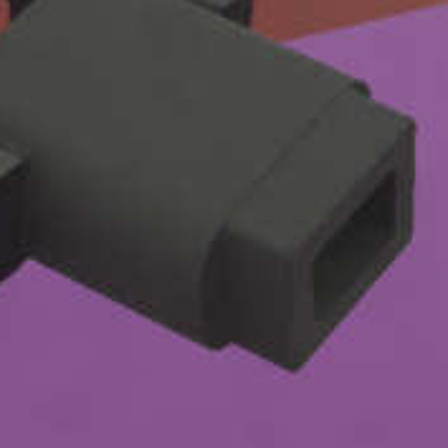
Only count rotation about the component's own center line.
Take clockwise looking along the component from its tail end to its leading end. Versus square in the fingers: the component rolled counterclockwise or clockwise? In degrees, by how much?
Clockwise, 10.9°
